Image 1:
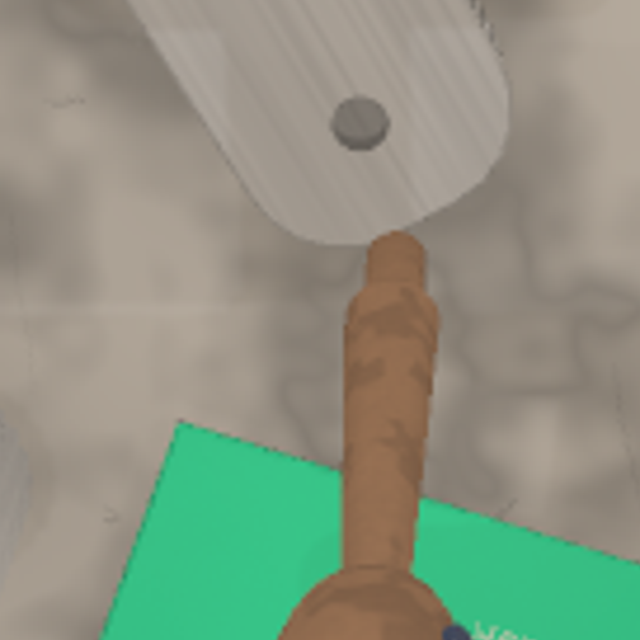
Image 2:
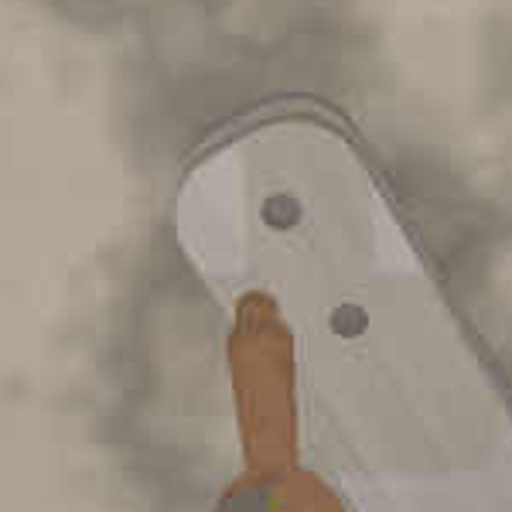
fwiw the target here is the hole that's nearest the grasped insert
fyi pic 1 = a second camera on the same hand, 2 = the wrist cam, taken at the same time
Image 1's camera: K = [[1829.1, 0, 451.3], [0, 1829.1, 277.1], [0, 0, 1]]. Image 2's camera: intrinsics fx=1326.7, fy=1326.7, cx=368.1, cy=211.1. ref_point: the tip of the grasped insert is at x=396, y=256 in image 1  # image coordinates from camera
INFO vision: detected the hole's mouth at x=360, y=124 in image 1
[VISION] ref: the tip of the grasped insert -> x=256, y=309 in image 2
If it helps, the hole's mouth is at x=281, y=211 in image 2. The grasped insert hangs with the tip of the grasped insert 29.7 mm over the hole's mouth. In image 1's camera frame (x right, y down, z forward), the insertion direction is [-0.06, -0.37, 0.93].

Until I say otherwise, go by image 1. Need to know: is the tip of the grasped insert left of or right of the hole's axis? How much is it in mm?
right, 2.3 mm
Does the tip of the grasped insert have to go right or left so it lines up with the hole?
left
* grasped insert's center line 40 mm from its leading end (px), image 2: x=274, y=496
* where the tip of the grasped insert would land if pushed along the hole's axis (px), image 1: x=386, y=135
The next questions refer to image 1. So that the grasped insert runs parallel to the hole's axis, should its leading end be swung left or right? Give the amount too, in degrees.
left, 4°
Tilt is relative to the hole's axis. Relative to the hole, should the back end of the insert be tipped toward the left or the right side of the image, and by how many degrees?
Toward the right side, 4 degrees
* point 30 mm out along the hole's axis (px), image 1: x=364, y=245
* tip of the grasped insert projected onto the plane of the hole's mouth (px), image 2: x=262, y=204
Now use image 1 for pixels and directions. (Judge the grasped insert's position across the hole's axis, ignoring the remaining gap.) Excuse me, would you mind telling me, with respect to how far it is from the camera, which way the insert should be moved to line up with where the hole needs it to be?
Nearer the camera
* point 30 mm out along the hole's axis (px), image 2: x=279, y=319
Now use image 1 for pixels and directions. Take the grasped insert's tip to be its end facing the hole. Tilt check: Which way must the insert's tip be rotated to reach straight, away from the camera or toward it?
The tip must be rotated 6° away from the camera.
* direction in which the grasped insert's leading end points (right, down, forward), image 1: [0.00, -0.46, 0.89]
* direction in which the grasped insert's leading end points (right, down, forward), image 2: [-0.11, -0.27, 0.96]
